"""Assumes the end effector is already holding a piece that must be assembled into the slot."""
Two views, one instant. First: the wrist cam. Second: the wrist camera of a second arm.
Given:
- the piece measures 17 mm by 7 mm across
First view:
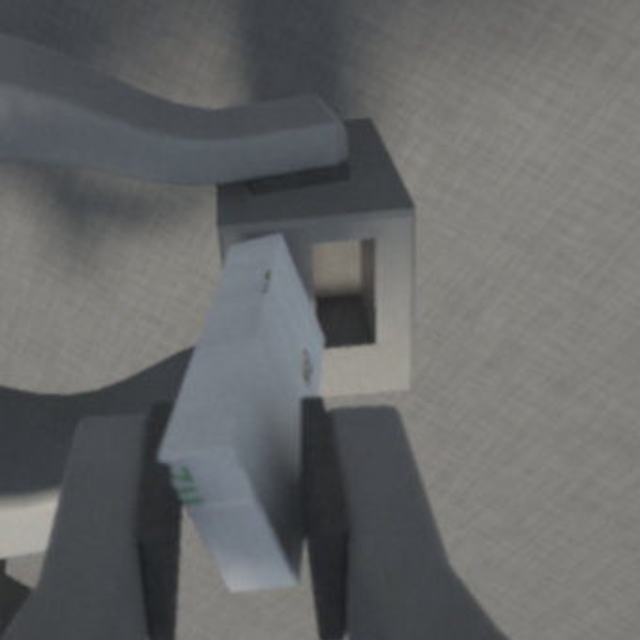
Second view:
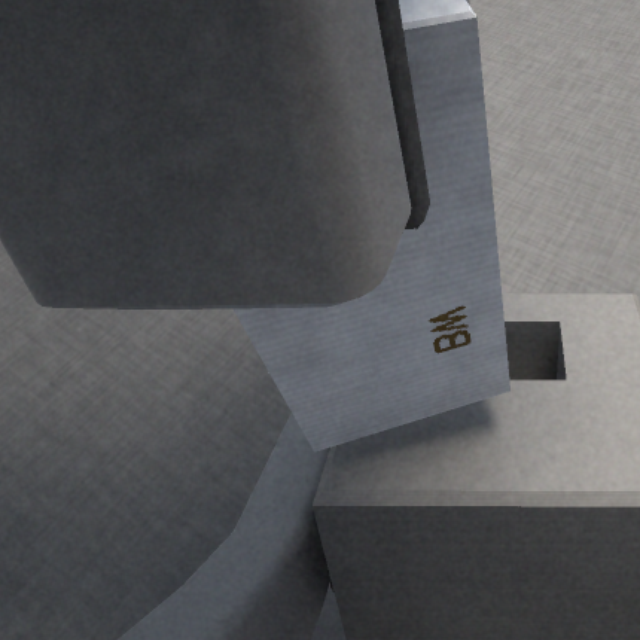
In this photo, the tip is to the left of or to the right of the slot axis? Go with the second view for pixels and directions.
Left
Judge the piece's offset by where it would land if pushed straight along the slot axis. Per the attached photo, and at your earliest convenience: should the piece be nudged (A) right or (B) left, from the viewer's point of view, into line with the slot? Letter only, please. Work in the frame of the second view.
A
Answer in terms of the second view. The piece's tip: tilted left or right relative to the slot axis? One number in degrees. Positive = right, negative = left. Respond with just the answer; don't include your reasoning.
5
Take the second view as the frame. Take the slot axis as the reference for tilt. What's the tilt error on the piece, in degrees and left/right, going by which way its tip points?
5° right
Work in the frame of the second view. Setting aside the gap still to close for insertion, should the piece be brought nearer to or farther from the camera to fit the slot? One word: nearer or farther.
farther
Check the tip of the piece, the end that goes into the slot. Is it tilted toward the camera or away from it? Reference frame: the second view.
Away from it
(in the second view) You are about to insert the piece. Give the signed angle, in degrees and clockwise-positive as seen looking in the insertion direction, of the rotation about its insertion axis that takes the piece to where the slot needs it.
+17°
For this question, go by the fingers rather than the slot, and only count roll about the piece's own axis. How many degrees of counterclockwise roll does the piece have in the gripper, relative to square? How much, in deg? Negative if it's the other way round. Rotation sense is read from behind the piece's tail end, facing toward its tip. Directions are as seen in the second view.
20
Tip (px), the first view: (278, 291)
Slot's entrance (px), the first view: (345, 296)
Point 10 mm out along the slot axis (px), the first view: (358, 344)
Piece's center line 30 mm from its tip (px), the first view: (240, 475)
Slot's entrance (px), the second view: (477, 348)
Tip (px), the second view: (409, 386)
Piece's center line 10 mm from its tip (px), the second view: (389, 318)
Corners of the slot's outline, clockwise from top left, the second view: (399, 321), (559, 321), (566, 380), (384, 379)
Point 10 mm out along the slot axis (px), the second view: (475, 275)
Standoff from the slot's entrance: 4.9 mm
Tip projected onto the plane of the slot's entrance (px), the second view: (413, 423)
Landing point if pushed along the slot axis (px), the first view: (275, 270)
